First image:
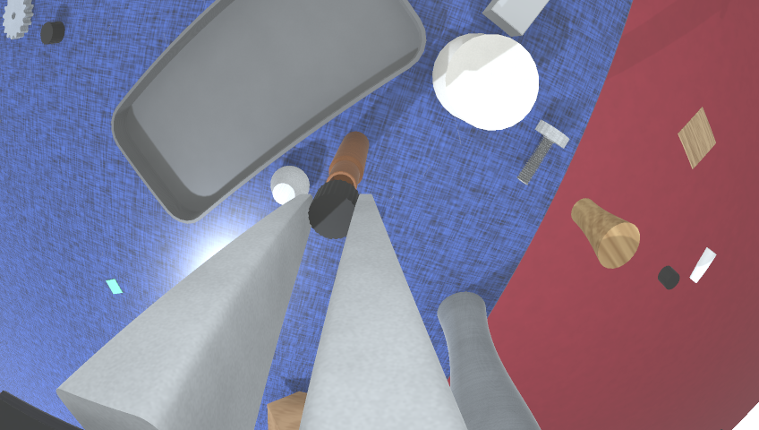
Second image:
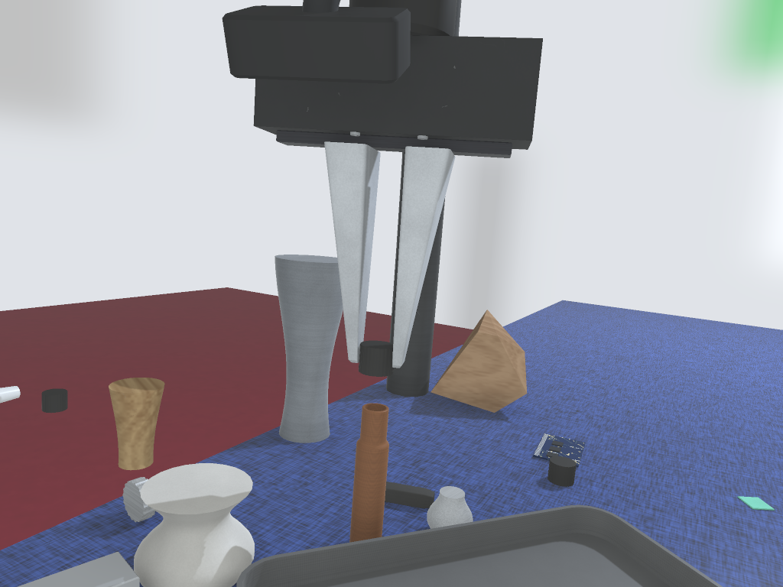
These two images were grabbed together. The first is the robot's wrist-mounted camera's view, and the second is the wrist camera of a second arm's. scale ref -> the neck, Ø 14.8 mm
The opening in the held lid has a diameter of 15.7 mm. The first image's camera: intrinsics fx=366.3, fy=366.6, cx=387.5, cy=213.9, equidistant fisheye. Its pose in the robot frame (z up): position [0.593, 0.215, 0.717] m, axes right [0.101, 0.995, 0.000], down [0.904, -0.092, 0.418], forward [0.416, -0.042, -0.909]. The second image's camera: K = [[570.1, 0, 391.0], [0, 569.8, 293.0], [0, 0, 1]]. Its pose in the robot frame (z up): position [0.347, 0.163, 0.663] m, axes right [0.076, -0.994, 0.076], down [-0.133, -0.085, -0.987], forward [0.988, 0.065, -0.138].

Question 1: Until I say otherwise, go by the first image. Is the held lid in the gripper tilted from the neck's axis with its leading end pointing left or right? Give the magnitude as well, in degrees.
0 degrees

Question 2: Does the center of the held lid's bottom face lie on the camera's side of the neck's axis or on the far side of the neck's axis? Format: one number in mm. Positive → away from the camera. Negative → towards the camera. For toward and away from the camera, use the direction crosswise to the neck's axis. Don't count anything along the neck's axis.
-1.3
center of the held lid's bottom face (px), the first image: (337, 201)
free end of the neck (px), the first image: (341, 186)
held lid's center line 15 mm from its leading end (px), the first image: (332, 216)
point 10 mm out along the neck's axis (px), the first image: (338, 194)
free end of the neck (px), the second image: (375, 407)
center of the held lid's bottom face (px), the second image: (375, 371)
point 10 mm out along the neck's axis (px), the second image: (376, 389)
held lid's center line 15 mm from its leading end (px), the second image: (377, 344)
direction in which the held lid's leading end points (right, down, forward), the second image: [-0.08, 0.99, 0.14]
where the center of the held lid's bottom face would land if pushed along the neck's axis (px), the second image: (373, 407)
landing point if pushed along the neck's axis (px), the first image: (343, 184)
